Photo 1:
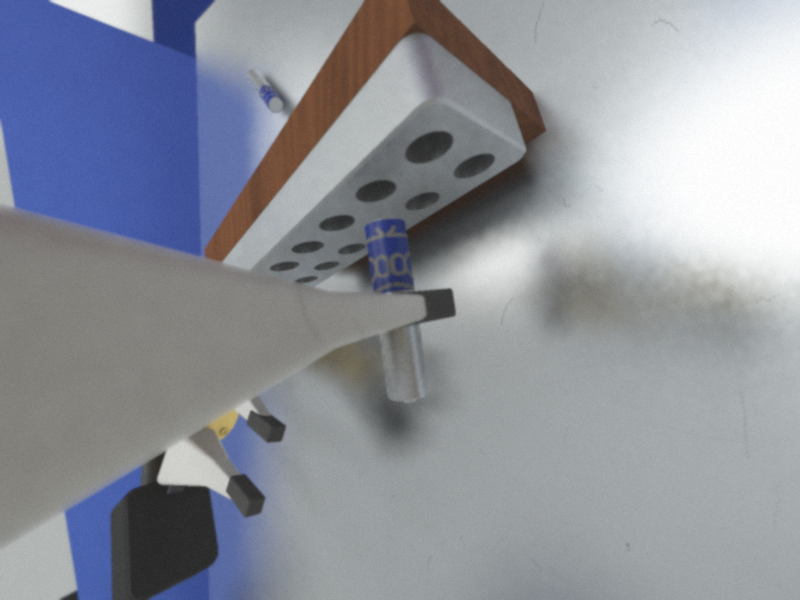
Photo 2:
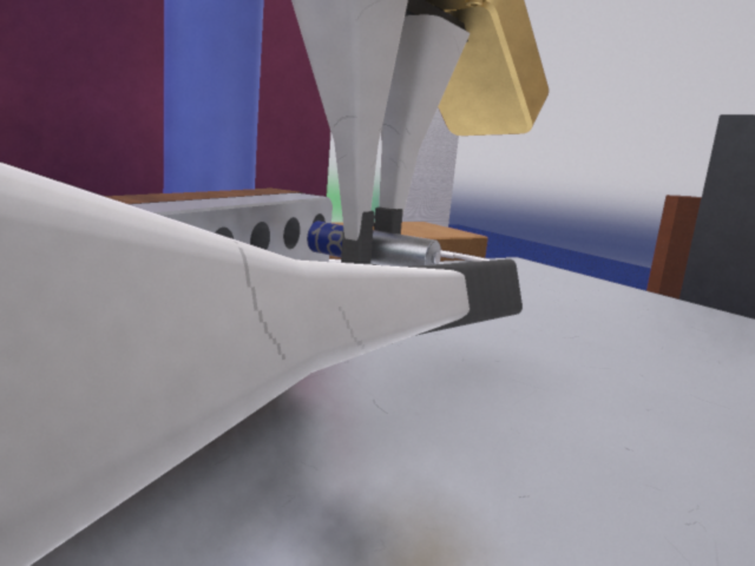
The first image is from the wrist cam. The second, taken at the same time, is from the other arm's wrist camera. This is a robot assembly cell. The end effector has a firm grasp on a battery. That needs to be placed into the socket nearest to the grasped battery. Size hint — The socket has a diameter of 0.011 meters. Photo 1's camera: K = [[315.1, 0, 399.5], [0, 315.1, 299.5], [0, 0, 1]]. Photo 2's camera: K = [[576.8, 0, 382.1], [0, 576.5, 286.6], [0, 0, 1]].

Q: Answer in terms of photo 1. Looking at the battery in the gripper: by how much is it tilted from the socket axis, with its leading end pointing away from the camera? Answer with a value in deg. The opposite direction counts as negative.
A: -6

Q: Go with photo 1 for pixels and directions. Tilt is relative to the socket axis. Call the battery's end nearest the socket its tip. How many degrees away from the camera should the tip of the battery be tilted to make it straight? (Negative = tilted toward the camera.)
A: 6°

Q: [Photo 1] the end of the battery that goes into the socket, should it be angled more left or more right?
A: left
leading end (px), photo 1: [384, 223]
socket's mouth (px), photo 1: [376, 191]
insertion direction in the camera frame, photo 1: [-0.26, -0.96, 0.13]
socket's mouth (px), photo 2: [292, 233]
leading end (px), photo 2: [315, 236]
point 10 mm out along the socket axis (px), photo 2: [317, 237]
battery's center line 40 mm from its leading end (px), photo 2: [421, 255]
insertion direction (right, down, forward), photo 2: [-0.92, -0.17, 0.35]
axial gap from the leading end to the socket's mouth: 9.1 mm
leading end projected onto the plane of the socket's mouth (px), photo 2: [292, 232]
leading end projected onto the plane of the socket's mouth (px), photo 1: [376, 191]

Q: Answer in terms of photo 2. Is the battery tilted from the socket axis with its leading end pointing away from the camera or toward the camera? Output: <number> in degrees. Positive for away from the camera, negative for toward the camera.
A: 9

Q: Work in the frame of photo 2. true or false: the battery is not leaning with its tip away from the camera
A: false
